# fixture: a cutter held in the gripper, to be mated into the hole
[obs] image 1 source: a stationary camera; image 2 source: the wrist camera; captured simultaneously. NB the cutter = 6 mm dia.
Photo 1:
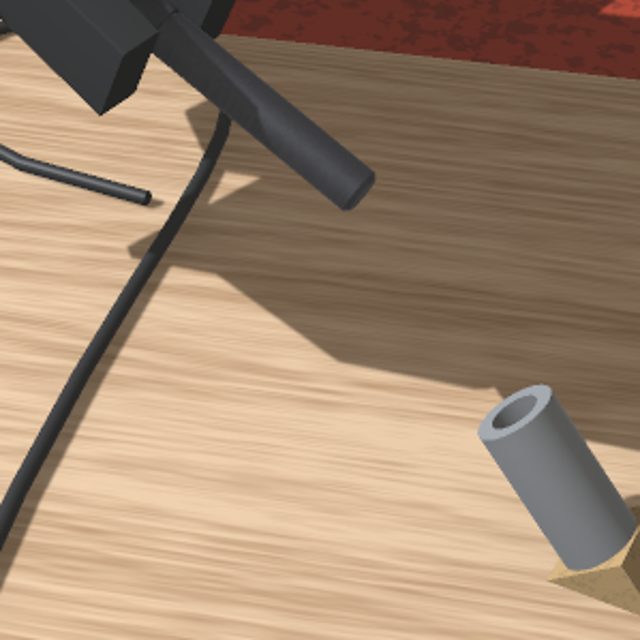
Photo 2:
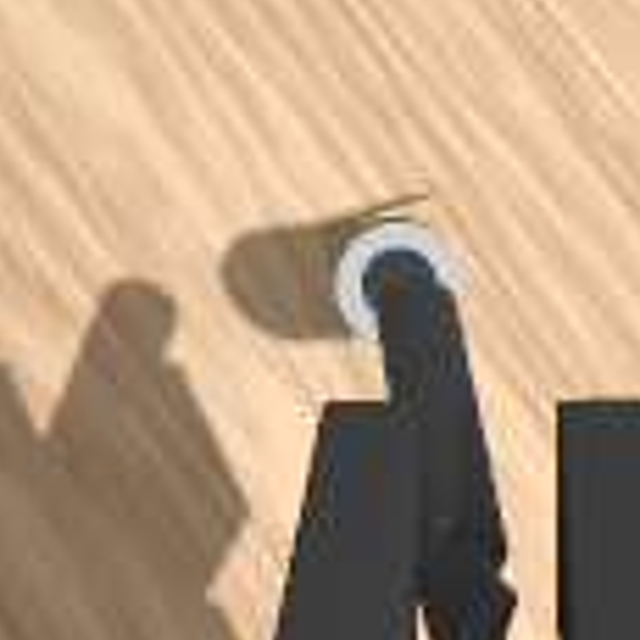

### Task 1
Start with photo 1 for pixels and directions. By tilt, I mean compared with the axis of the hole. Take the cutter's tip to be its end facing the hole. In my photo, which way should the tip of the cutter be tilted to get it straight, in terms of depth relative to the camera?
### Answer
Away from the camera

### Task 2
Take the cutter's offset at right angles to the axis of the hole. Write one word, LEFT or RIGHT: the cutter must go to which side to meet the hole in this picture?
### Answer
RIGHT

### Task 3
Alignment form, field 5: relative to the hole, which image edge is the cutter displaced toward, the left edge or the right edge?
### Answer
Left edge

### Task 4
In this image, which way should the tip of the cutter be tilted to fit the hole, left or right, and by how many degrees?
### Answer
Left, 17 degrees
